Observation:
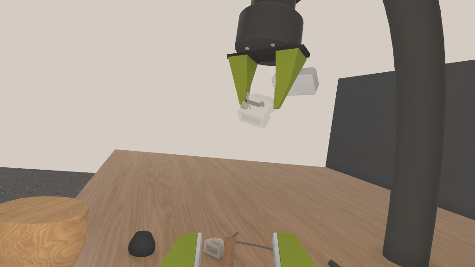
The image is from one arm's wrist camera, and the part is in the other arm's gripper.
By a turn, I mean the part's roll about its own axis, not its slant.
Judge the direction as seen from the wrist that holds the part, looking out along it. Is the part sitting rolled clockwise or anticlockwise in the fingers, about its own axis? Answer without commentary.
Anticlockwise
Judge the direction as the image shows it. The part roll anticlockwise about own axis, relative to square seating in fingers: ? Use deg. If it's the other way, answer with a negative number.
-15
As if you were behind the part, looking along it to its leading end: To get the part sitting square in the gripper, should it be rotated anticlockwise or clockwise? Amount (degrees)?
15 degrees clockwise
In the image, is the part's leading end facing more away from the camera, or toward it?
Toward
